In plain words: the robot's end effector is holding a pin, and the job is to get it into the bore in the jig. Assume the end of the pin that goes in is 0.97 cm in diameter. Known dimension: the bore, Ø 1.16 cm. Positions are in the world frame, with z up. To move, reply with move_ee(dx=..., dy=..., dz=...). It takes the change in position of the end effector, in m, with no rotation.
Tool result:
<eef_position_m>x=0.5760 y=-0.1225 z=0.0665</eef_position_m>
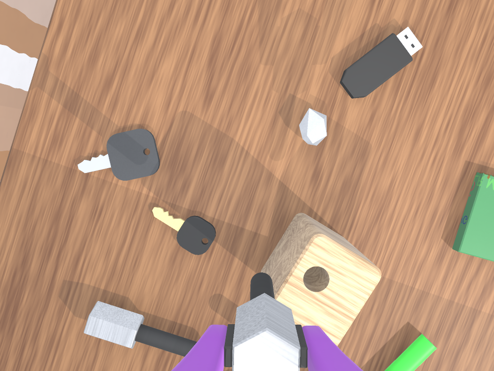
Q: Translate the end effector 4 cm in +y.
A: move_ee(dx=0.0000, dy=0.0400, dz=0.0000)
